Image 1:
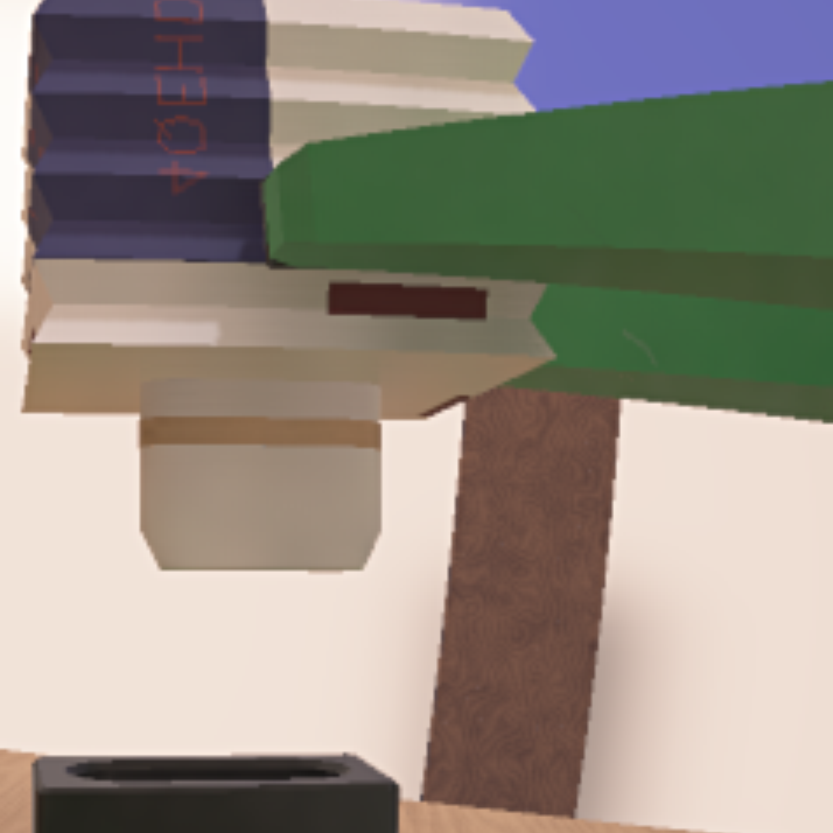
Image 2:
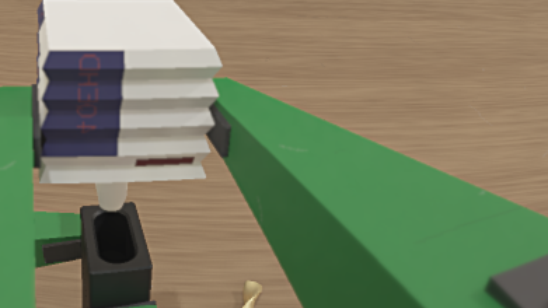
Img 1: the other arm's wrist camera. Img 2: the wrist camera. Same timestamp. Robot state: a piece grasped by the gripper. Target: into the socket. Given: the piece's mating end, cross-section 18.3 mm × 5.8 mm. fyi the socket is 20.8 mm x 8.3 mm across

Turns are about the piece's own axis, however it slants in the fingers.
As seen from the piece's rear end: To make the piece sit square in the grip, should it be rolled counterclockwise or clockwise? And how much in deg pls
0°
